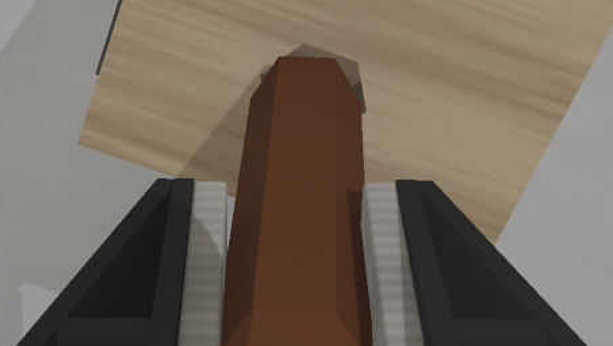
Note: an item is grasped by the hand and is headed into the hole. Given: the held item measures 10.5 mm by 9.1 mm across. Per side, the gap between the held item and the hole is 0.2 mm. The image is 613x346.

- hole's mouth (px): (313,93)
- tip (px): (305,100)
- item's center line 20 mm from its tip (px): (299,220)
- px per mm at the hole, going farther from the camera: 9.0
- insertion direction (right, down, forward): [0.08, -0.41, 0.91]
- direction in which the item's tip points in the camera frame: [0.04, -0.38, 0.92]
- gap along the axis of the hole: 2.4 mm
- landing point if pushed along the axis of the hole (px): (307,88)
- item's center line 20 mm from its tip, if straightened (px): (290,226)
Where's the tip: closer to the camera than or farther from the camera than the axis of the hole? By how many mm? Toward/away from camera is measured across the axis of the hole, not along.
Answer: 0.5 mm closer
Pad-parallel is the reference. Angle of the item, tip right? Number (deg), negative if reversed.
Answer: +3
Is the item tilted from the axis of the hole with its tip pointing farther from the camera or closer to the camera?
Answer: farther
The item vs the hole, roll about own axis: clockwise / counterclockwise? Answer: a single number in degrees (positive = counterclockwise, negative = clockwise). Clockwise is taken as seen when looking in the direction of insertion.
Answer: +18
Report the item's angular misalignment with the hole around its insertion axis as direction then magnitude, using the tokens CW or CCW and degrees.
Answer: CCW 18
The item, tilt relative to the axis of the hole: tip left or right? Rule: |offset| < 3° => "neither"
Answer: neither
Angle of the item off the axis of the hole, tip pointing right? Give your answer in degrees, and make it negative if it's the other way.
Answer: -2
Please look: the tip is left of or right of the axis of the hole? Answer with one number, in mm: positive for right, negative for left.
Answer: -0.7
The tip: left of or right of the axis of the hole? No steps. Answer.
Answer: left
